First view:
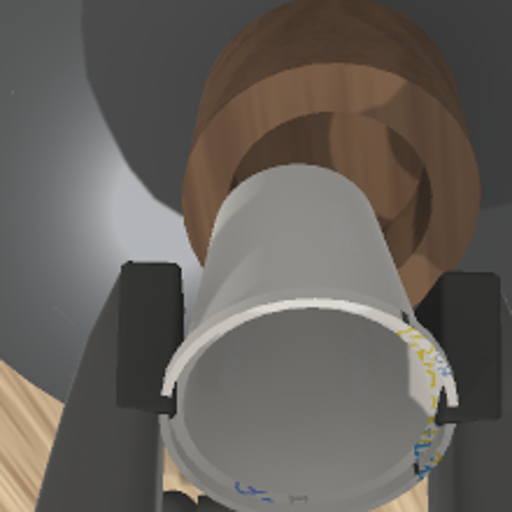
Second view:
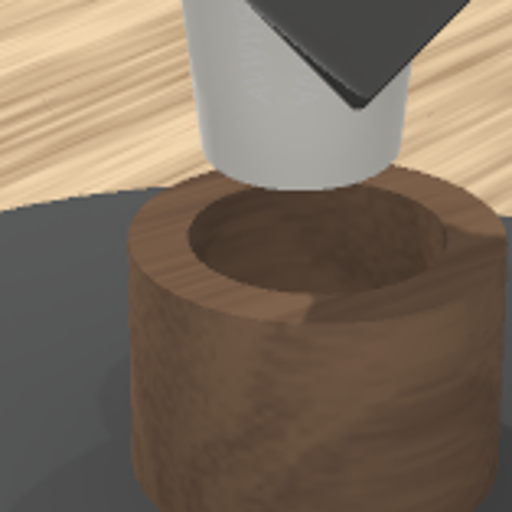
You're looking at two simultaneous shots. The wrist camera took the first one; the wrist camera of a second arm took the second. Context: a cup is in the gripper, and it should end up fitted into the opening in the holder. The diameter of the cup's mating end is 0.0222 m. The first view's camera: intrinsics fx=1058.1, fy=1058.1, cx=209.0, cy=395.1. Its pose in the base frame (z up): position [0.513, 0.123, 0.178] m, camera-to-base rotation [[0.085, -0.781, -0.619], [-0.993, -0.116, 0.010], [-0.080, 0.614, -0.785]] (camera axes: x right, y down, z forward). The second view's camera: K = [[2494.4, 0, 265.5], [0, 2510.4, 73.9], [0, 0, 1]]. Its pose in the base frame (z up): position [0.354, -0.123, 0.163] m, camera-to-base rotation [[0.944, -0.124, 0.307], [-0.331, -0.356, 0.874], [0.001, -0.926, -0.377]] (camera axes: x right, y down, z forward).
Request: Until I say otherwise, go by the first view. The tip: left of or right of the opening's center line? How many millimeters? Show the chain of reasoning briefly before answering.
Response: Tip at [294, 238], opening at [329, 208]
Gap along the axis ≈ 9.1 mm
Pushed straight in, it lands at [295, 206]
Its miss has a component of 33.1 px left
Scale that way ≈ 7.07 px/mm
Offset = 33.1 / 7.07 = 4.7 mm
Answer: 4.7 mm left
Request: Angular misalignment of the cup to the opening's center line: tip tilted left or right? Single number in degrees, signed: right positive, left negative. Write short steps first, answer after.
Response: Tip at [294, 238]
30 mm back along its center line: [304, 378]
If it were straight, that would be at [290, 369]
The difference has a component of 13.7 px right
At about 8.85 px/mm, that's 13.7 / 8.85 = 1.5 mm
Its rear end leans asin(1.5 / 30) = 3° that way, so its tip points left
Answer: -3
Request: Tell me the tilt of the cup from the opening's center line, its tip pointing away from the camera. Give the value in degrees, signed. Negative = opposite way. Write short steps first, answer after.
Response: Tip at [294, 238]
30 mm back along its center line: [304, 378]
If it were straight, that would be at [290, 369]
The difference has a component of 8.7 px away from the camera
At about 7.07 px/mm, that's 8.7 / 7.07 = 1.2 mm
Its rear end leans asin(1.2 / 30) = 2° that way, so its tip points towards the camera
Answer: -2
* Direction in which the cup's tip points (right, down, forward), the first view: [0.03, -0.65, 0.76]
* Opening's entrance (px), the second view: [317, 234]
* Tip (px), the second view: [301, 142]
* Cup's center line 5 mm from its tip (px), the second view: [301, 102]
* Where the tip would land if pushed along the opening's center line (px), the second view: [300, 217]
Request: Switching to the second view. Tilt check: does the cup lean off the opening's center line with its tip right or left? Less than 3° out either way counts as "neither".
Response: neither
